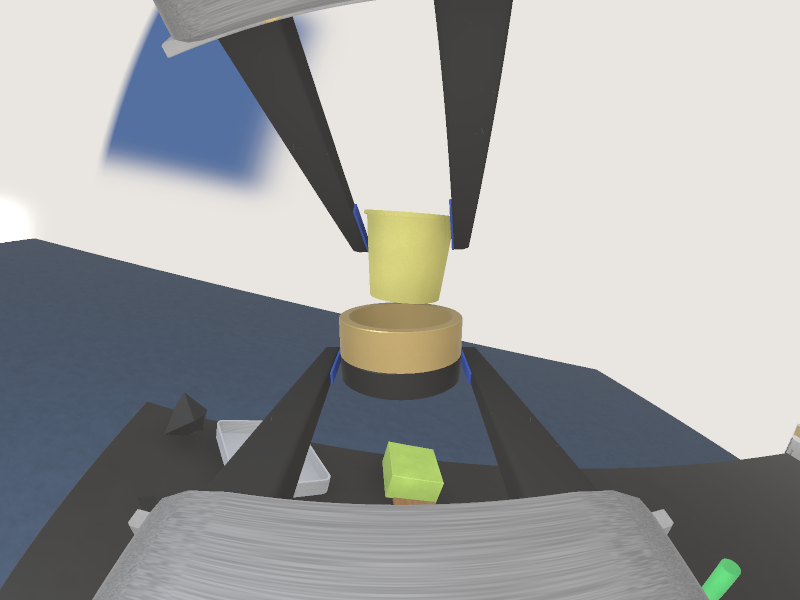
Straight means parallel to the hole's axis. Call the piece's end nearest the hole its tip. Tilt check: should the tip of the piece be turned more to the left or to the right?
right

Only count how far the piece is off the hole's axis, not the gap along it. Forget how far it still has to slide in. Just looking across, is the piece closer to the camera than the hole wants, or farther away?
farther away

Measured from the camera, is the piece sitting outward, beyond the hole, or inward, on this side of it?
Outward

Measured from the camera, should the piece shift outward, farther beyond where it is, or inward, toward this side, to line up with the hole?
Inward

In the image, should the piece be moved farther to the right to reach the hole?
No

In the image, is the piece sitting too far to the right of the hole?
Yes

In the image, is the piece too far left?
No
